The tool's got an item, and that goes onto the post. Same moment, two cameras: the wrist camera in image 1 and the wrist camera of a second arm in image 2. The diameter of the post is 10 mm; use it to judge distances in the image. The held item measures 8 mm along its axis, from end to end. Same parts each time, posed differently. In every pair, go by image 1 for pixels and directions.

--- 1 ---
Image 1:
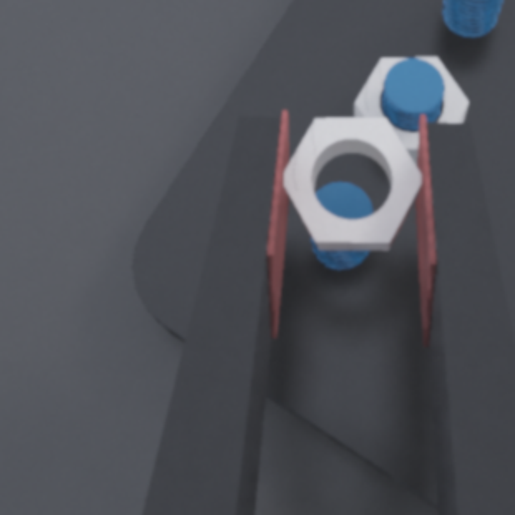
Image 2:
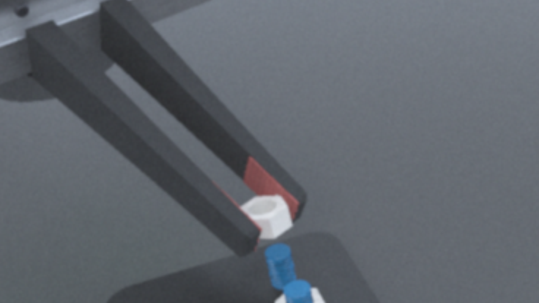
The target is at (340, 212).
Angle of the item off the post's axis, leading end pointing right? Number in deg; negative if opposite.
+1.2

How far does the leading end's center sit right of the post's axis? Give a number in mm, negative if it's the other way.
+1.7

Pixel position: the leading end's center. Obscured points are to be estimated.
(352, 190)

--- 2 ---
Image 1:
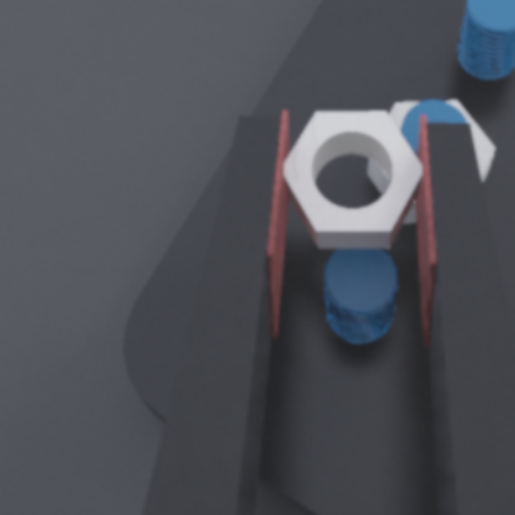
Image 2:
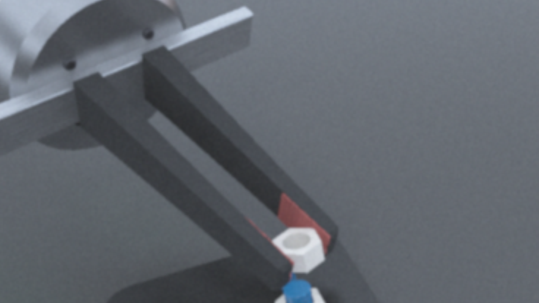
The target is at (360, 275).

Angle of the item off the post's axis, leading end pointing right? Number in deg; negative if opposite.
+0.7

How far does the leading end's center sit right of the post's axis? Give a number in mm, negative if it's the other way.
-1.5

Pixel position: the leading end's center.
(352, 190)

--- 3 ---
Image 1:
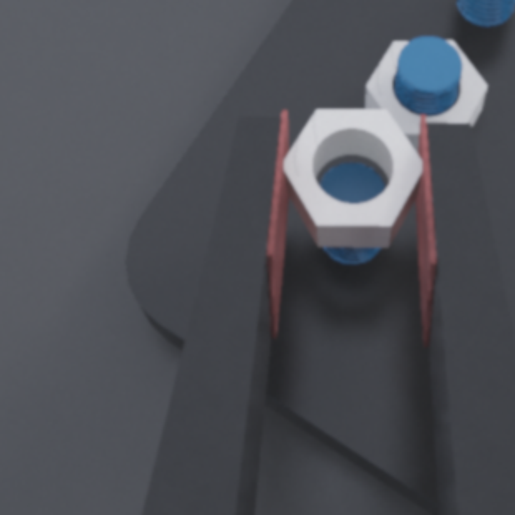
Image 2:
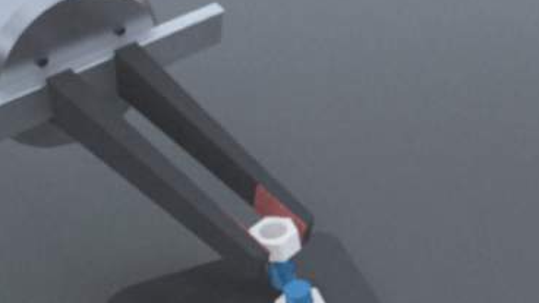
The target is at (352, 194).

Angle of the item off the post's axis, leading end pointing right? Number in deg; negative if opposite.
0.0

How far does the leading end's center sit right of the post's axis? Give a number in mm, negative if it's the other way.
0.0

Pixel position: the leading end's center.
(352, 190)

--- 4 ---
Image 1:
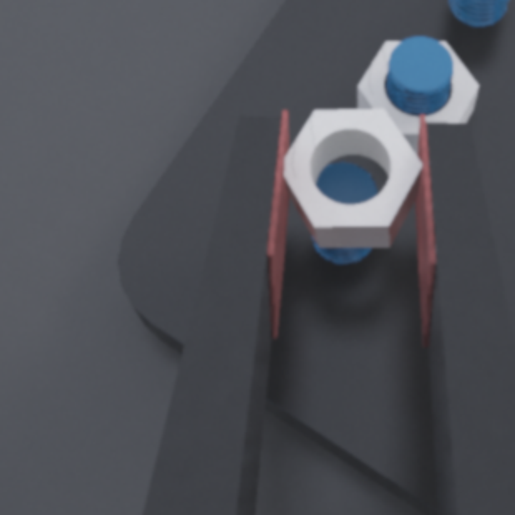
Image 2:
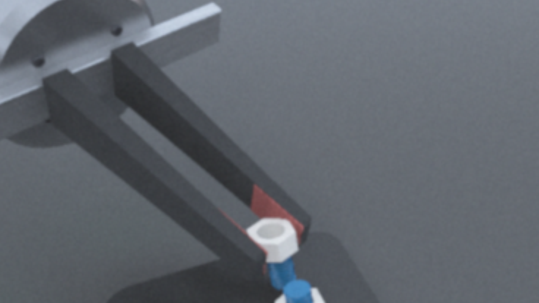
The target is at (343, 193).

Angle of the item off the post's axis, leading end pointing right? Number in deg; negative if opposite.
+3.2

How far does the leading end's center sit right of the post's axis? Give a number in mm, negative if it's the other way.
+1.4

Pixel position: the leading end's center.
(353, 190)

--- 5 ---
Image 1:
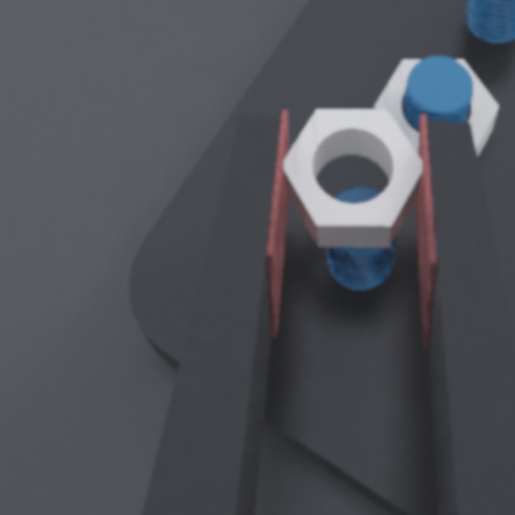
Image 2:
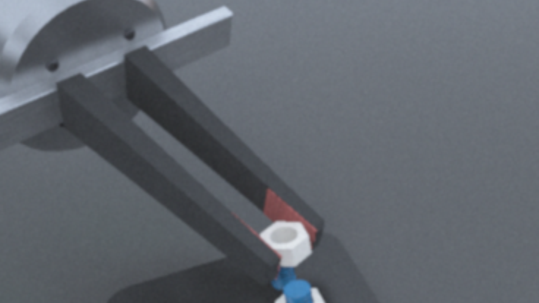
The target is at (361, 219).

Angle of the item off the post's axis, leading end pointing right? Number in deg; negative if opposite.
0.0

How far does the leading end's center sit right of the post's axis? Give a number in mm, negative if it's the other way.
-1.3

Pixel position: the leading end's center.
(352, 190)
